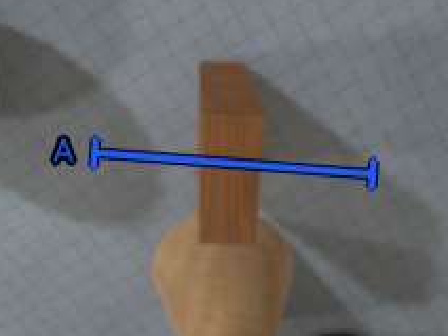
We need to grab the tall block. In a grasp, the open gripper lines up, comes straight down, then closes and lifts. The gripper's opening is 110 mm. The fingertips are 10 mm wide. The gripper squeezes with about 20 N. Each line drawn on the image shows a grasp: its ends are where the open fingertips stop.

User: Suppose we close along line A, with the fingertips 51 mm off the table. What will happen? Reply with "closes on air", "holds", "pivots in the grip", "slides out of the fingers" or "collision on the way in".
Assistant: holds
